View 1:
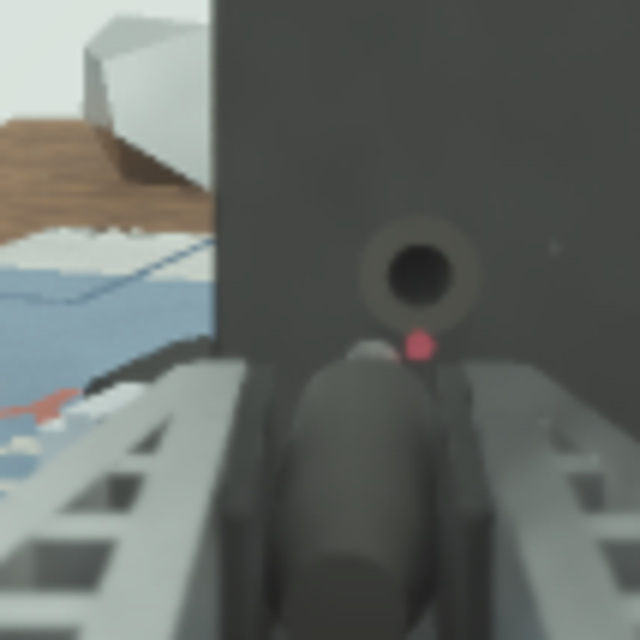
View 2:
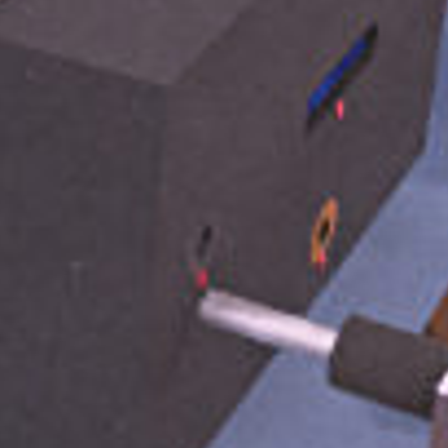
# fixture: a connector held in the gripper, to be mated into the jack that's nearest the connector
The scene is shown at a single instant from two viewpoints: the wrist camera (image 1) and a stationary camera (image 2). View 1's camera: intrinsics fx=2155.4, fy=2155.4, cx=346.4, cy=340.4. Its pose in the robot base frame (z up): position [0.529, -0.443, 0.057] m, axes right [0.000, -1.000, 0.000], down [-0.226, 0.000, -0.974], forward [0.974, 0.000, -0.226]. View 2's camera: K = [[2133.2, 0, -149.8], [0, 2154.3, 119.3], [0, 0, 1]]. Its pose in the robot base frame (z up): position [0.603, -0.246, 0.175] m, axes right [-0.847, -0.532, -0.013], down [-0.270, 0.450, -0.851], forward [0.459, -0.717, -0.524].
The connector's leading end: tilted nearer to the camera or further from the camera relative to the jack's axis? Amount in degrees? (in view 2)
further, 3°

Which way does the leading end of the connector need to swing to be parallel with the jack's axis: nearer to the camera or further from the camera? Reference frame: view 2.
nearer

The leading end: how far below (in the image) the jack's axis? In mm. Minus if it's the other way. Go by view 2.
7.0

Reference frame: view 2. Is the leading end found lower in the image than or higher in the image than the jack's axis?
lower
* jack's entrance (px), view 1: (419, 275)
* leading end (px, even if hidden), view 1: (372, 365)
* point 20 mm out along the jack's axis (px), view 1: (430, 338)
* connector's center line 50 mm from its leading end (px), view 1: (348, 574)
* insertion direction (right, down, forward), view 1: [0.00, -0.23, 0.97]
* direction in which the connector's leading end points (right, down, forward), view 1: [0.04, -0.20, 0.98]
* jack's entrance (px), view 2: (203, 242)
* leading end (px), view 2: (203, 303)
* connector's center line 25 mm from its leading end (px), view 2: (399, 369)
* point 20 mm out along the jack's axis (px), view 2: (361, 293)
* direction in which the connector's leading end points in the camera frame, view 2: [-0.83, -0.26, 0.50]
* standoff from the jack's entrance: 1.9 mm
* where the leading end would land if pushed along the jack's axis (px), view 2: (188, 298)
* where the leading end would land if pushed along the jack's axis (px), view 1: (372, 358)

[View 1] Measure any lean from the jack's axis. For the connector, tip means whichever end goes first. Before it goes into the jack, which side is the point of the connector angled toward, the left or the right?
It's angled toward the right.

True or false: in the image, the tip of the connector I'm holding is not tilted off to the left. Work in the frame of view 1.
True

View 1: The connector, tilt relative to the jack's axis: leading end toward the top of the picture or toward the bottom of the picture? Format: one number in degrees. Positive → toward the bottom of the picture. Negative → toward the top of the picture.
2

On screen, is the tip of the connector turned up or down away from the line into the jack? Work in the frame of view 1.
down
